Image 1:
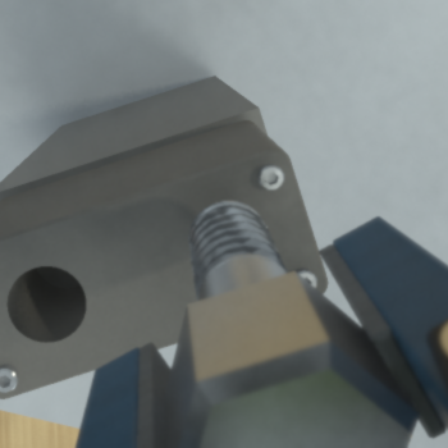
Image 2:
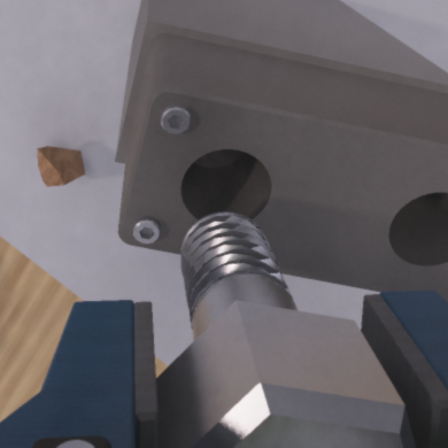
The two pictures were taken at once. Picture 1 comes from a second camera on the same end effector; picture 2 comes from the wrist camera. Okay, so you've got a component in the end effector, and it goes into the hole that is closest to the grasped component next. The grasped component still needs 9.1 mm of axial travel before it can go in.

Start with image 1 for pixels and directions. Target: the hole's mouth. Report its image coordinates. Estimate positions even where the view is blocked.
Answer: (230, 245)
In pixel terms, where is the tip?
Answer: (227, 235)
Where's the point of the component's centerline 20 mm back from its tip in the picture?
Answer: (248, 307)
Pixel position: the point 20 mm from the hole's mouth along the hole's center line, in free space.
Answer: (247, 297)
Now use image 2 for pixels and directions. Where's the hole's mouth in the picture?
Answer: (226, 189)
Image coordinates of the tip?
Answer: (223, 249)
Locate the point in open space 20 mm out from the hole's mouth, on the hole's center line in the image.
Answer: (242, 264)
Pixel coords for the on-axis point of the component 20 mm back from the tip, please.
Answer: (247, 332)
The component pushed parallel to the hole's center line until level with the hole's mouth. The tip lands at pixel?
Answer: (217, 217)
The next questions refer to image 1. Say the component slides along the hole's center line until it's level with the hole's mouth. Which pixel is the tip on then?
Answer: (221, 217)
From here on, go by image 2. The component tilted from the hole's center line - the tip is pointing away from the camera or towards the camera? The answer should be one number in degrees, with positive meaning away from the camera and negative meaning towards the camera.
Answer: 7
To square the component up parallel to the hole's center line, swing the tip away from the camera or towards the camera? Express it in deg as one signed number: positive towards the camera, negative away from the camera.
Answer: 7
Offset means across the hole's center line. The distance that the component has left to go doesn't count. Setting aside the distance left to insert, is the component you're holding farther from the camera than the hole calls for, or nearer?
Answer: Farther
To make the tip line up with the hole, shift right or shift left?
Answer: Right
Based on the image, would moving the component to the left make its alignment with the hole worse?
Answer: Yes
